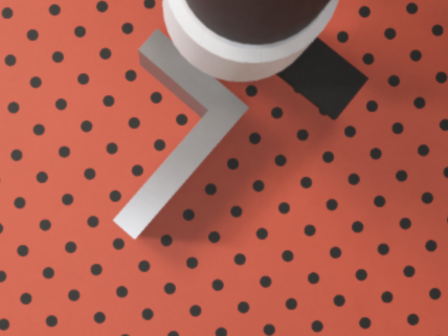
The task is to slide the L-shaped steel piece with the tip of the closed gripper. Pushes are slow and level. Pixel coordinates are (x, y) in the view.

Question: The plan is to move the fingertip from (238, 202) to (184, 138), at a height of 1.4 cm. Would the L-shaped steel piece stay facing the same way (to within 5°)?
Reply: Yes.
